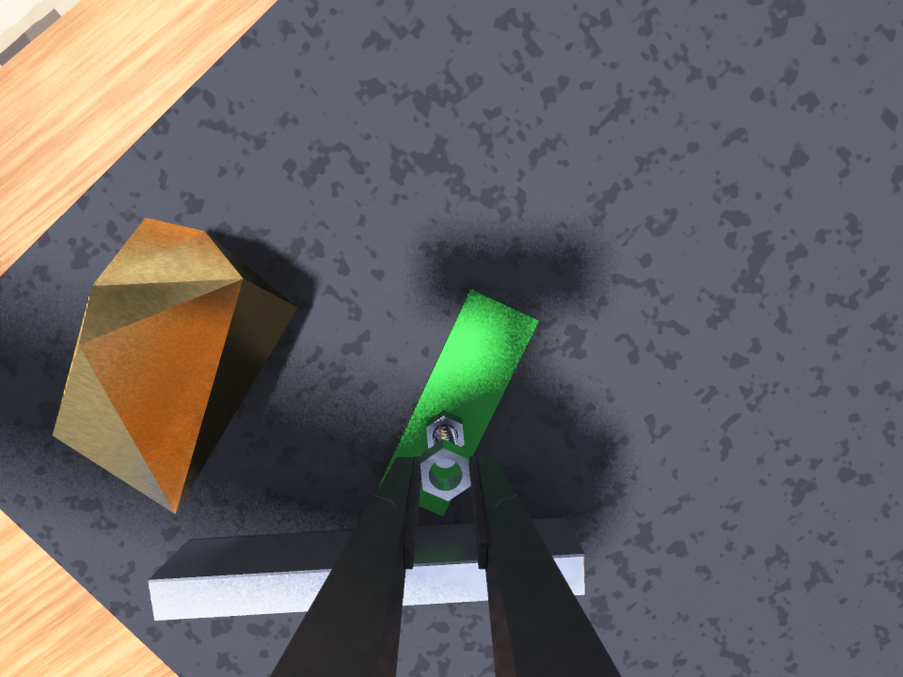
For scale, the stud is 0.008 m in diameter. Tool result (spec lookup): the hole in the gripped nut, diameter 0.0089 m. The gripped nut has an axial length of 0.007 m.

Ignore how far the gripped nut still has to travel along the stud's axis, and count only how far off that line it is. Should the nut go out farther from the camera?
Yes

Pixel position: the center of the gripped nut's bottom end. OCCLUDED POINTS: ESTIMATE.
(445,463)

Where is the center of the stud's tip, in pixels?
(445,456)

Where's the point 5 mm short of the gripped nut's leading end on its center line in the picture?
(445,471)

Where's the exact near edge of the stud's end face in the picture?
(445,445)

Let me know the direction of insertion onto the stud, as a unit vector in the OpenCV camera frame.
[0.00, -0.12, 0.99]

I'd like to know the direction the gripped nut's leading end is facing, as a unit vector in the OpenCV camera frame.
[0.00, -0.12, 0.99]

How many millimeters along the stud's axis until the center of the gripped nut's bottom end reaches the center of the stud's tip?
11.3 mm

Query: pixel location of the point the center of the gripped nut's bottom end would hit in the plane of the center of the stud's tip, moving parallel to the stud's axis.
(445,447)

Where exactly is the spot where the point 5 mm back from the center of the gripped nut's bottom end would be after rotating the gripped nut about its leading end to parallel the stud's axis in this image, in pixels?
(445,471)
